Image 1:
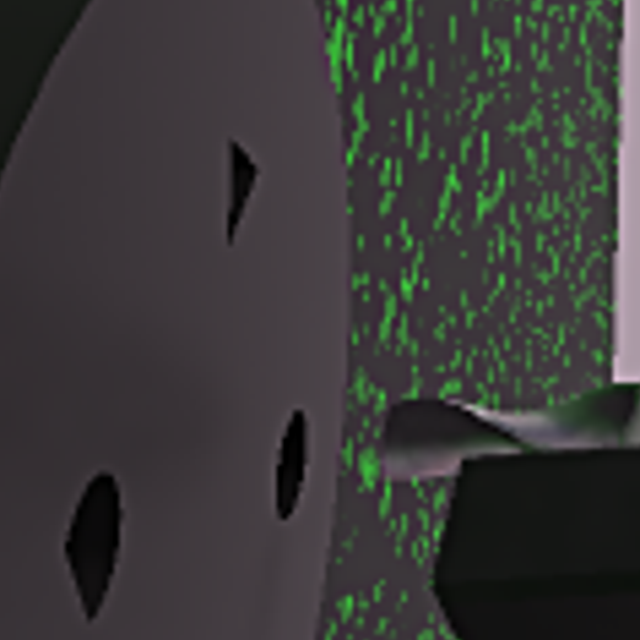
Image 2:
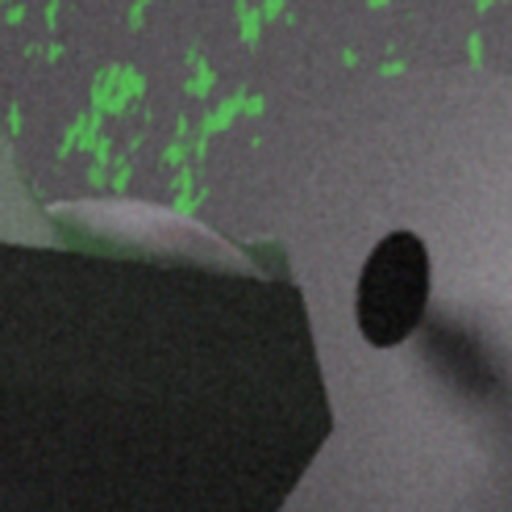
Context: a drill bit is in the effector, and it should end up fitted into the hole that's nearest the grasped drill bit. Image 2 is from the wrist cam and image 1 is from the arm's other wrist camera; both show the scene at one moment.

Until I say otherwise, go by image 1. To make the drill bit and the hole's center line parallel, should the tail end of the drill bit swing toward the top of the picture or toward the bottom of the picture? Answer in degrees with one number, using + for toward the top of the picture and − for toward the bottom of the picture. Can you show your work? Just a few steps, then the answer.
Leading end at [389, 439]
10 mm back along its center line: [523, 430]
If it were straight, that would be at [527, 449]
The difference has a component of 18.2 px toward the top of the picture
At about 14.0 px/mm, that's 18.2 / 14.0 = 1.3 mm
Its tail end leans asin(1.3 / 10) = 7° that way, so its leading end points toward the bottom of the picture
Answer: -7
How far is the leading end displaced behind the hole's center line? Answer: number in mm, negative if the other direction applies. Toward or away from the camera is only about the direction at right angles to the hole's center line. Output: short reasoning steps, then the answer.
Image 1: leading end at [389, 439], hole at [291, 465]
Image 2: leading end at [279, 267], hole at [392, 288]
Let g be the gap along the axis, d the offset away from image 1's camera, and s the offset downward in image 1
s ≈ -2.3 mm
In image 1 it looks 6.5 mm out along the axis: 0.97 g + 0.24 d = 6.5
In image 2 it looks 0.9 mm across the axis (down is positive): -0.99 d + 0.11 s = 0.9
Solving: g = 7.0 mm, d = -1.2 mm
Answer: -1.2
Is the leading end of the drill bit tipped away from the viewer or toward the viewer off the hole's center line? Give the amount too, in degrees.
away, 10°
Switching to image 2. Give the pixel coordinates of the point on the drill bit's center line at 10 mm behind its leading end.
[135, 246]
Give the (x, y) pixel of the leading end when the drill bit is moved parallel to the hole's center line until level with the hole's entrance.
[367, 295]
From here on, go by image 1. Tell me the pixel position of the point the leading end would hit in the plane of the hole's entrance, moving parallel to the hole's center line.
[292, 432]
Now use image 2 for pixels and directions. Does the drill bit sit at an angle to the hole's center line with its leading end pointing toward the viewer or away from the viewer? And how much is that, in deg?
toward, 9°
